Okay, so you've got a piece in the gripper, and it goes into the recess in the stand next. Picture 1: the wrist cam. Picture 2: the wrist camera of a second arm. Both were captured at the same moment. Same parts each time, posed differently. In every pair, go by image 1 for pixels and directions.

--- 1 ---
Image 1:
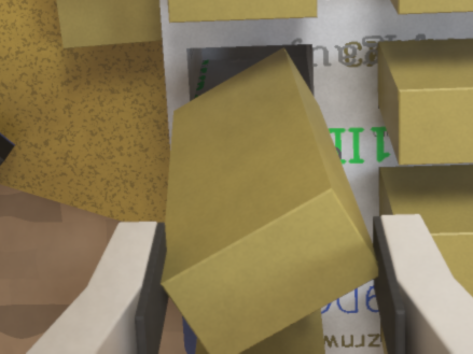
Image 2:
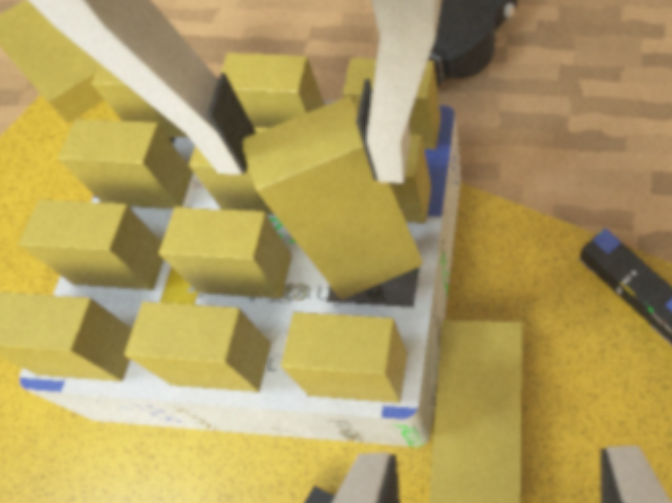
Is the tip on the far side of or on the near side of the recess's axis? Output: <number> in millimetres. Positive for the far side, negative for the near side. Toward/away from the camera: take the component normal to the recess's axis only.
5.0
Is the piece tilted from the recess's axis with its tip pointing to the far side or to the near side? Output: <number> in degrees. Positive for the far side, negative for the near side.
2
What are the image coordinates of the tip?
(246, 107)
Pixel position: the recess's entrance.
(250, 79)
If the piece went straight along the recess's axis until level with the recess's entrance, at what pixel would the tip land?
(247, 95)
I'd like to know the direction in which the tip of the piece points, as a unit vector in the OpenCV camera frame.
[-0.05, -0.20, 0.98]

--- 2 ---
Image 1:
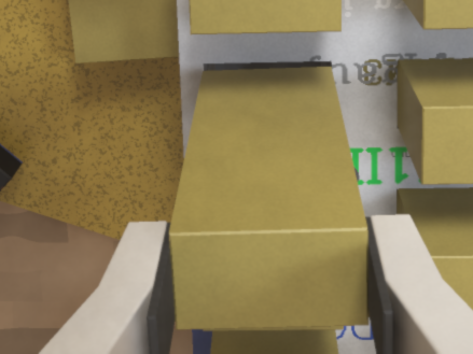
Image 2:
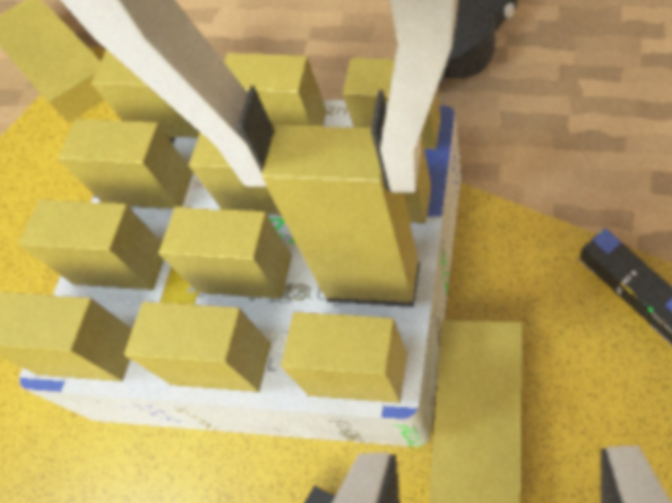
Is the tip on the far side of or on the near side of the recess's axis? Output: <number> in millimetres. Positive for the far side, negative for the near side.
-0.1
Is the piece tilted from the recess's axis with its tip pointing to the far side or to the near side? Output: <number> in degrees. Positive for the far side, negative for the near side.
-2
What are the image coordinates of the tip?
(268, 101)
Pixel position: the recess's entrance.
(268, 96)
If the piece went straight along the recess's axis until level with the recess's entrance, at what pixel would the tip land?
(268, 96)
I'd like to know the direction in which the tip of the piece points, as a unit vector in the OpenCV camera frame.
[0.03, -0.22, 0.97]

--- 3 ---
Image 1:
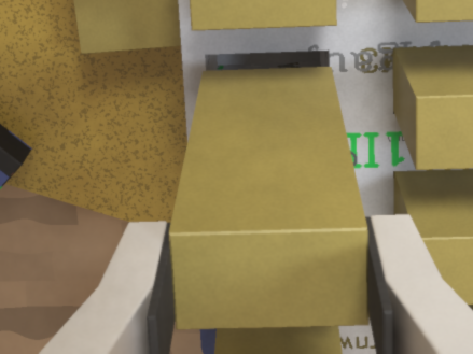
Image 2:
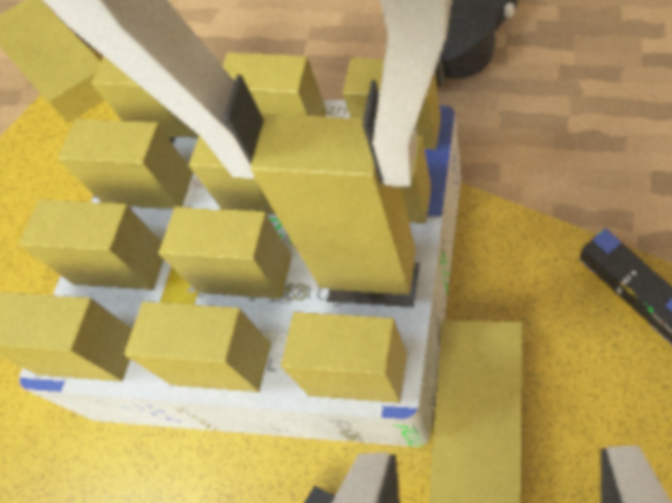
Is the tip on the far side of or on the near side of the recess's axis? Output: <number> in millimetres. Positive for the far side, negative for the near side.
0.0
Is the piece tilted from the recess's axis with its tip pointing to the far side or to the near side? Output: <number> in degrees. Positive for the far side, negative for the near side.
0
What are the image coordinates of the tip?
(268, 101)
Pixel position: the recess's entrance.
(268, 85)
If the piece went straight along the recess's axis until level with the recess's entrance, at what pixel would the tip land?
(268, 85)
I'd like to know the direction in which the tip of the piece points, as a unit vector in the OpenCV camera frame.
[0.03, -0.22, 0.97]

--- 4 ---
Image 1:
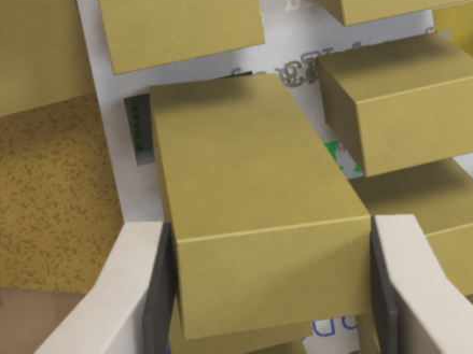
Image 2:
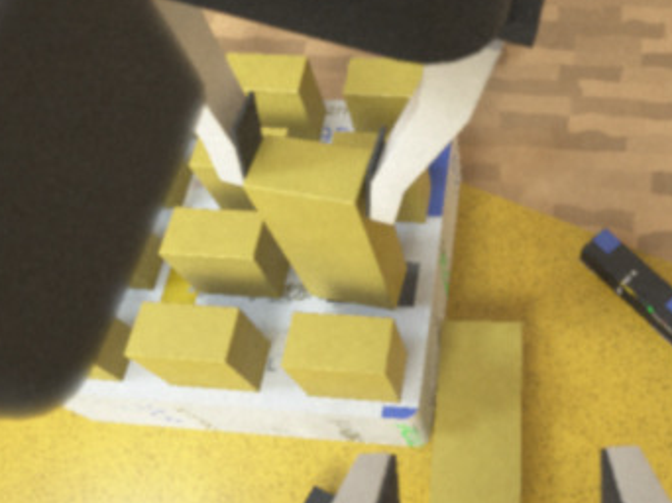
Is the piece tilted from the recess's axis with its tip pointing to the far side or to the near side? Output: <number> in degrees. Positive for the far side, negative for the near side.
0
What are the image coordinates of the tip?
(215, 112)
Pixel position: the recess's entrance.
(194, 118)
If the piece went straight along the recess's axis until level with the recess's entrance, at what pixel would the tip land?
(215, 112)
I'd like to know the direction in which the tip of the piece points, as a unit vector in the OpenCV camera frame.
[-0.17, -0.18, 0.97]

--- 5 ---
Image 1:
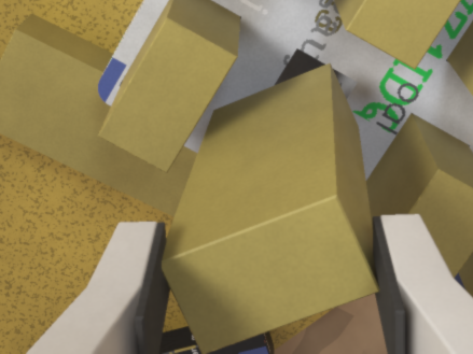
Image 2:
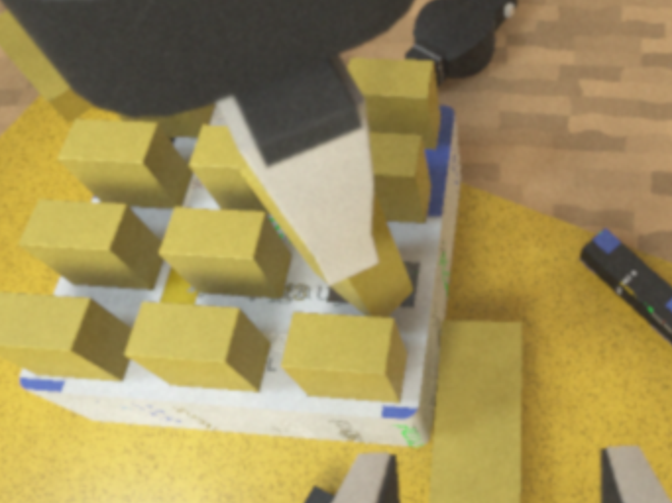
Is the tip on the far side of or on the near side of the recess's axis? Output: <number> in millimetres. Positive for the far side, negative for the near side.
-4.2
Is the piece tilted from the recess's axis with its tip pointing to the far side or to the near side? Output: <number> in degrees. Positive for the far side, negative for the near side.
3
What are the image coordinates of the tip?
(285, 117)
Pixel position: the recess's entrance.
(295, 115)
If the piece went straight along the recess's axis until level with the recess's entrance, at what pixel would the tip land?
(284, 103)
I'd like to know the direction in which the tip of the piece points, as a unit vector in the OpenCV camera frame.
[0.09, -0.16, 0.98]
